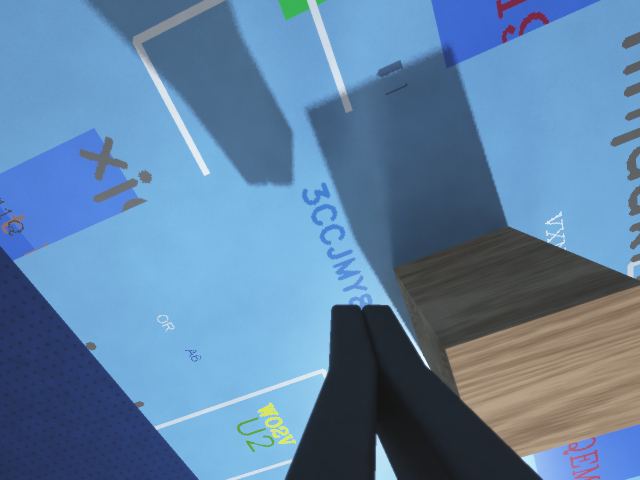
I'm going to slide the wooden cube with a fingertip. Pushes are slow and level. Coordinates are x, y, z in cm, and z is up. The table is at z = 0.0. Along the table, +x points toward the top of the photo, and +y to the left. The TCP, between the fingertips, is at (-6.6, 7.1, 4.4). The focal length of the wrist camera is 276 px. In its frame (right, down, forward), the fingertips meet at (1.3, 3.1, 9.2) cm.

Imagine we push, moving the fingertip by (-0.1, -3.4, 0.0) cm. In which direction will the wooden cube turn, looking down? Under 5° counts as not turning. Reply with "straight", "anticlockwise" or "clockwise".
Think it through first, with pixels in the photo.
The push goes from (359, 333) to (461, 333).
In the photo, it goes mostly right.
The center of mass is at (497, 331). Projected to the push's height, it's at (526, 360).
The push's line passes above the center of mass.
Pushing right, above the center of mass, turns it clockwise.
Answer: clockwise

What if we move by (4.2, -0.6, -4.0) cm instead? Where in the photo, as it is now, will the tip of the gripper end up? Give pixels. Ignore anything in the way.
(362, 187)

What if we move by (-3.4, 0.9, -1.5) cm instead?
(328, 378)

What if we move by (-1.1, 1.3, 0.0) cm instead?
(319, 359)

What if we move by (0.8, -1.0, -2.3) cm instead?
(376, 279)
